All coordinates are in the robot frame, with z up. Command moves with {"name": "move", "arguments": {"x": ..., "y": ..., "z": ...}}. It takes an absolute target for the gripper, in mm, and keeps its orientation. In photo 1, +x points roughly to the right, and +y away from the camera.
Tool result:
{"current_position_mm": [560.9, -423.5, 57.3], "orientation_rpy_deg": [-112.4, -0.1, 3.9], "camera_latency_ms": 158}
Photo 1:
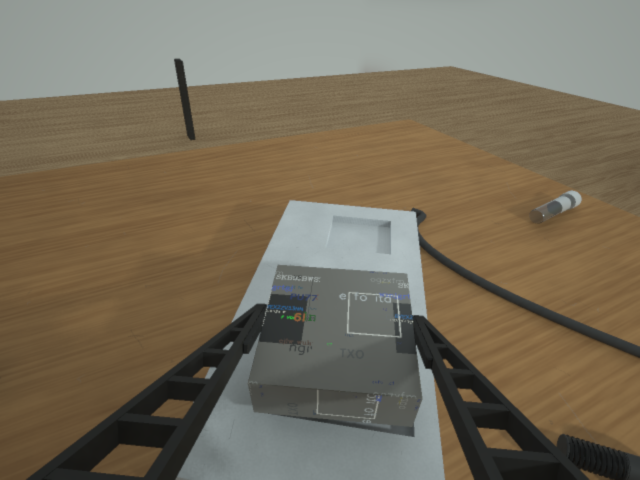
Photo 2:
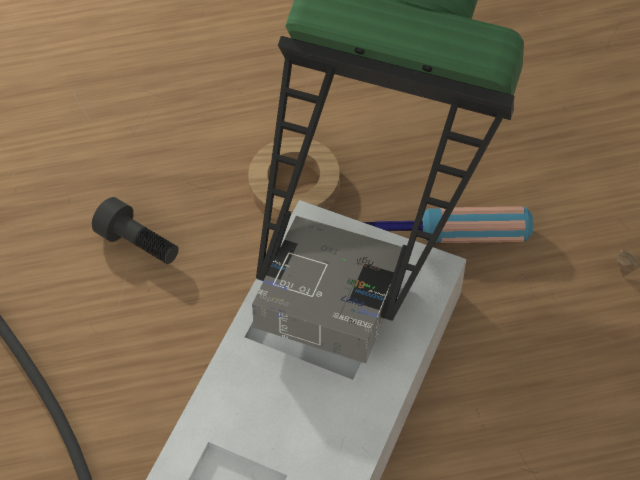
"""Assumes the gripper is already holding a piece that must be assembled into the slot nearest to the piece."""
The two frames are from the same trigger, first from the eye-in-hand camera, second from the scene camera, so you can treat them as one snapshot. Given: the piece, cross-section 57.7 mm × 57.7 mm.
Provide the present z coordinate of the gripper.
57.3 mm
